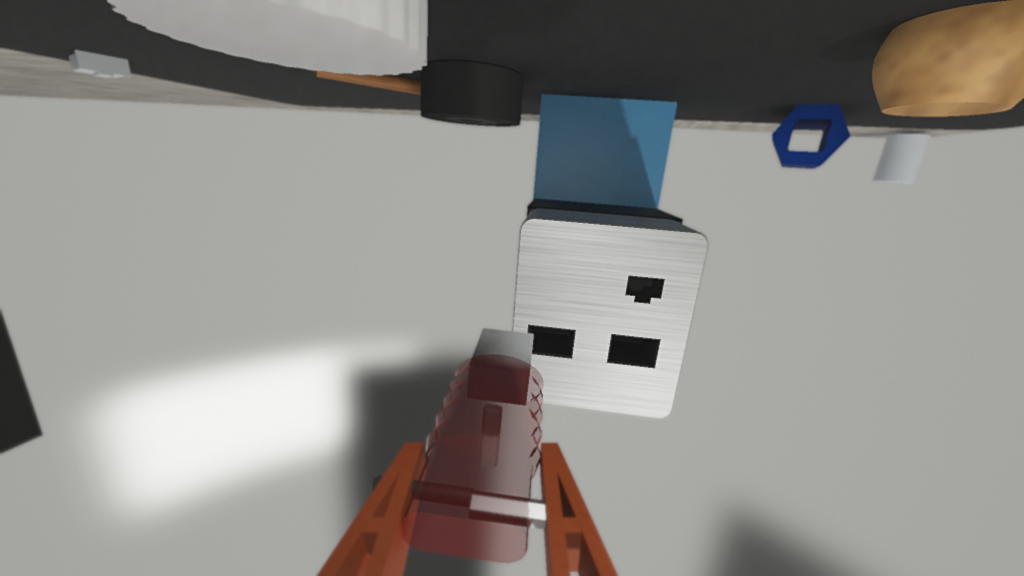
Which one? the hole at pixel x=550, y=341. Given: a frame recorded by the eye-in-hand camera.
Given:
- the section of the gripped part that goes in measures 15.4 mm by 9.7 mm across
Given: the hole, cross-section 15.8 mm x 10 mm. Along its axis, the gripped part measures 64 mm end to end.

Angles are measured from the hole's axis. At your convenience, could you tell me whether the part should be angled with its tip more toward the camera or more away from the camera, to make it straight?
Away

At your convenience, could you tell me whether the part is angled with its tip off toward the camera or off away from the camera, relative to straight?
Toward

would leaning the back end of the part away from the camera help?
no

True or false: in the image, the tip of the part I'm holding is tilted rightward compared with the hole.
False

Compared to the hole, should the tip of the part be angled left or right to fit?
Right.

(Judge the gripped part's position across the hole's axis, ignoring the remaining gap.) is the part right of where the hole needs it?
no

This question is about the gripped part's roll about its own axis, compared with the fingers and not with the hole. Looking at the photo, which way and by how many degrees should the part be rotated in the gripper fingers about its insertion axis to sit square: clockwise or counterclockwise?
counterclockwise, 5°

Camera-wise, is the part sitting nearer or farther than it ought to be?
nearer

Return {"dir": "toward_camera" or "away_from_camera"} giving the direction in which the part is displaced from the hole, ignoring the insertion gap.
{"dir": "toward_camera"}

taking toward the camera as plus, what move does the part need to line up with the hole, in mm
-7.4 mm
